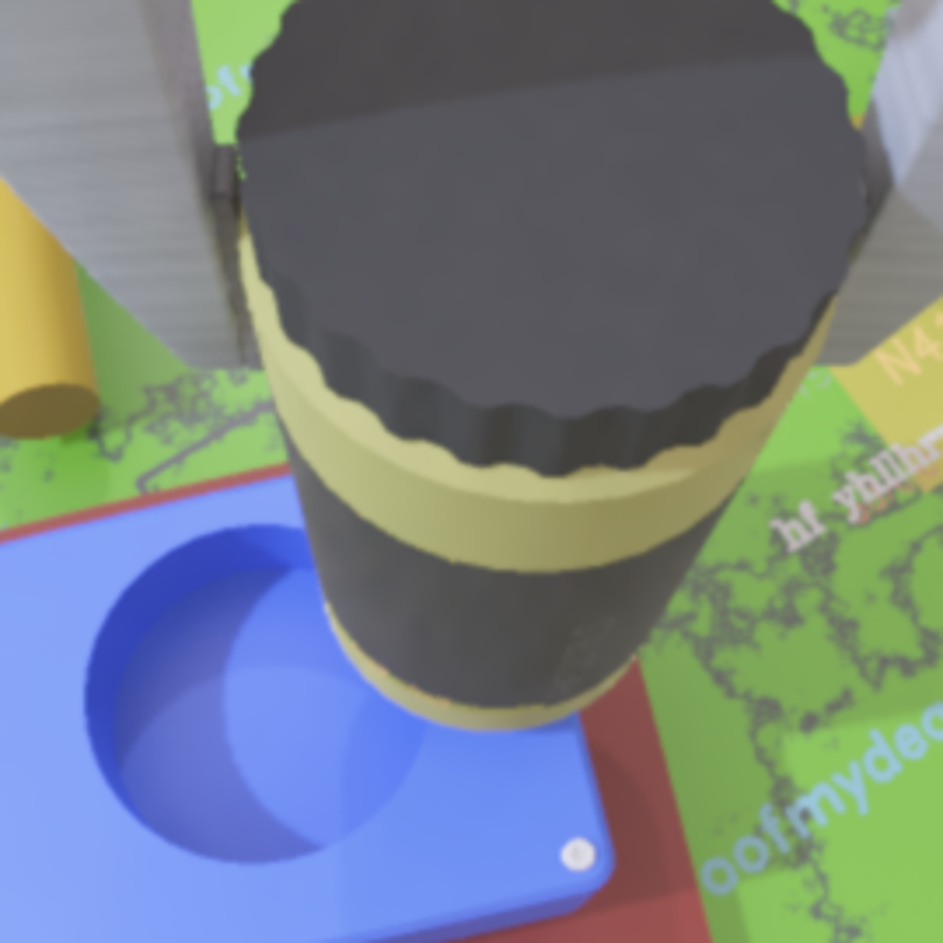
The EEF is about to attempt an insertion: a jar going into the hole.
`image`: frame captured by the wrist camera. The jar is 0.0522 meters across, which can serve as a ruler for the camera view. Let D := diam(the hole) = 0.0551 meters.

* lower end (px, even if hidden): (490, 567)
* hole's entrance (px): (254, 688)
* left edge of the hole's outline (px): (84, 717)
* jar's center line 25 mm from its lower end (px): (499, 513)
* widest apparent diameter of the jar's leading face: 312 px
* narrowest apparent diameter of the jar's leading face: 296 px
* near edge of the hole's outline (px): (279, 862)
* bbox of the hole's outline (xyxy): [83, 525, 430, 863]
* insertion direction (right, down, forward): [0.02, 0.22, 0.98]
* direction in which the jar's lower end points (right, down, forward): [0.01, 0.18, 0.98]
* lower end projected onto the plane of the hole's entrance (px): (489, 582)
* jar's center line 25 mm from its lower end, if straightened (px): (496, 506)
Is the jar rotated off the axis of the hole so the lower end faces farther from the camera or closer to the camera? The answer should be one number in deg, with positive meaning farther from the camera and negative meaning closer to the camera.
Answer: 2
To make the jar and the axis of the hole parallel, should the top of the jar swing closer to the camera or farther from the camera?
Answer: farther
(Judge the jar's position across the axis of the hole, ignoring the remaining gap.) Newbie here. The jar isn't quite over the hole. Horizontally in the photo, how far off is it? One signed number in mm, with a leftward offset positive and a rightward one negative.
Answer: -39.0 mm
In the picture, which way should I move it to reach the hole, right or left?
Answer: left
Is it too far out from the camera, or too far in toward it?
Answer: Too far out from the camera, 11.1 mm.
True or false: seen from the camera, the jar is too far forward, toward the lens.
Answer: False
